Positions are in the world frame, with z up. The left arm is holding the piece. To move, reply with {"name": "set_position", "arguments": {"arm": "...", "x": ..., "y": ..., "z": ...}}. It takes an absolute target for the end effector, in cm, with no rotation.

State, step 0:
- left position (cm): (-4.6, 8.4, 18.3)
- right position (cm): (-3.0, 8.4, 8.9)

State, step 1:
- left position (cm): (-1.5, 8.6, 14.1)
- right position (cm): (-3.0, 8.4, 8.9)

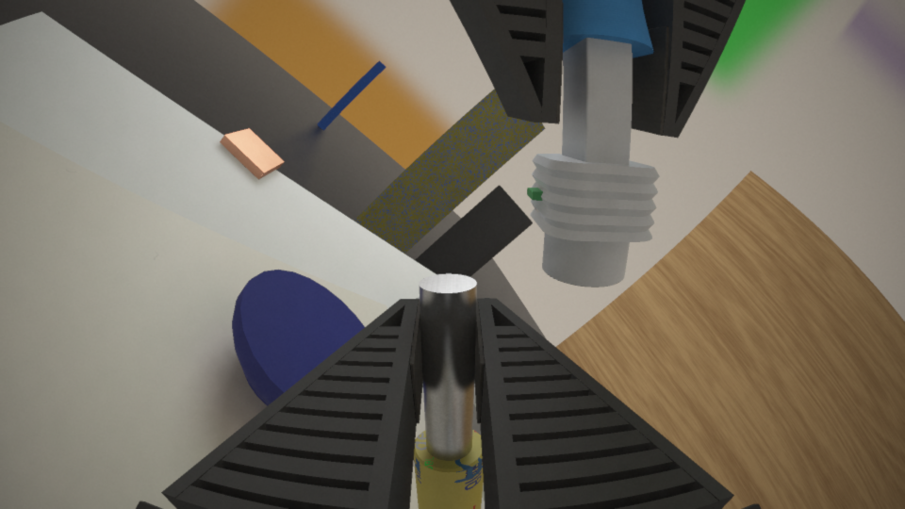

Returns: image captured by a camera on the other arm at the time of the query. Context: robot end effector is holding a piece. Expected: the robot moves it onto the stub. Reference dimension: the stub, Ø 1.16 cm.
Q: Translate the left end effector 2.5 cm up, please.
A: {"name": "set_position", "arguments": {"arm": "left", "x": -1.5, "y": 8.6, "z": 16.6}}
